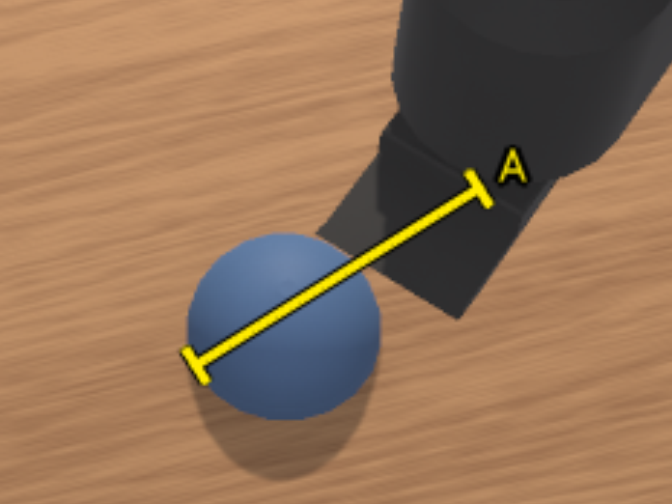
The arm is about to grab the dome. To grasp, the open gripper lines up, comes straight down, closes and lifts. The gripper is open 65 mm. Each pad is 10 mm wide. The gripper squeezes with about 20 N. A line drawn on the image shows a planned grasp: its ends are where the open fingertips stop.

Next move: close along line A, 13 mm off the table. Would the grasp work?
No.
